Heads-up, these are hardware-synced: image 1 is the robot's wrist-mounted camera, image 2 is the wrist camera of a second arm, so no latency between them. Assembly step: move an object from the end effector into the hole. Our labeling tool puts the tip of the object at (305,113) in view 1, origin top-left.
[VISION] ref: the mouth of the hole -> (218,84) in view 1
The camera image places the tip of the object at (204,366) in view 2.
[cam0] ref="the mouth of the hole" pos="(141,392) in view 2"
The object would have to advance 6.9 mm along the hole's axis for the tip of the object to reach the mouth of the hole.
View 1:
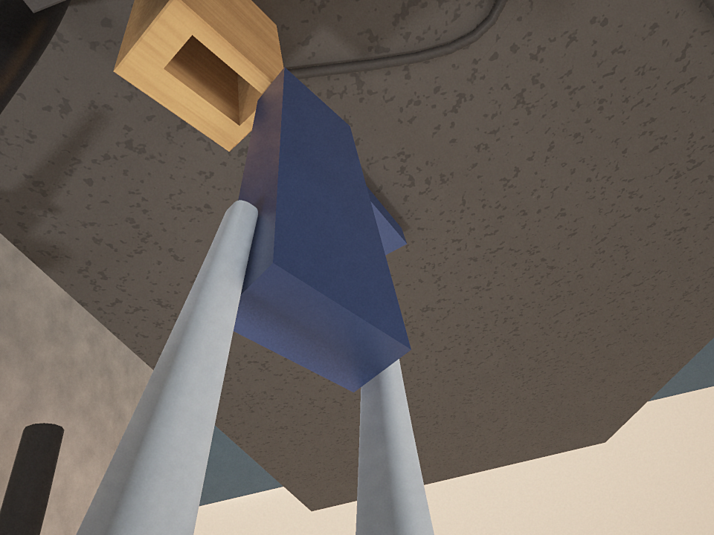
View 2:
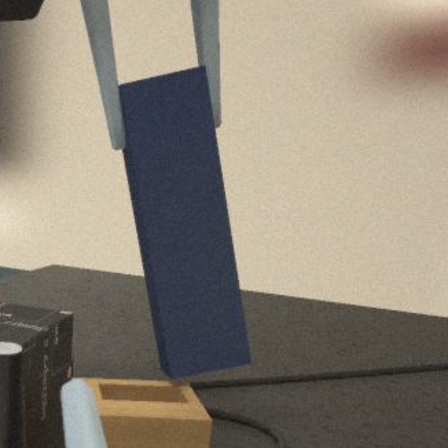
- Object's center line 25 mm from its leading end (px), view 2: (196,314)
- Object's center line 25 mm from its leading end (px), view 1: (306,135)
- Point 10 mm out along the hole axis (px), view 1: (217,97)
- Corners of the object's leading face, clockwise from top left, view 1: (284,66), (350,126), (323,154), (257,100)
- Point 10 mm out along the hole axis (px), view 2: (143,371)
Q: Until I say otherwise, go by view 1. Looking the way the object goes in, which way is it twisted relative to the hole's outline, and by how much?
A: Counterclockwise, 5°
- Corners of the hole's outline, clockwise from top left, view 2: (98,383), (179,386), (189,403), (102,399)
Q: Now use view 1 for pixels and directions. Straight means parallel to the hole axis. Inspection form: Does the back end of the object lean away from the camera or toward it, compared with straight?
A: The back end leans 13° toward the camera.
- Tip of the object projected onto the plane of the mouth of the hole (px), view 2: (203,380)
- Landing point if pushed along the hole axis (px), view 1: (303,104)
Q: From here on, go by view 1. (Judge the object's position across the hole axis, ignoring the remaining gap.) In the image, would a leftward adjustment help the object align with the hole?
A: Yes
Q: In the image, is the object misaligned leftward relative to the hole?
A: No
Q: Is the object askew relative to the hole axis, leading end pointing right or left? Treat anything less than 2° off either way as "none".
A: Right
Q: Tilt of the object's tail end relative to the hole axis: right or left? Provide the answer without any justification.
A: Left
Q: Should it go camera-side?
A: Yes.
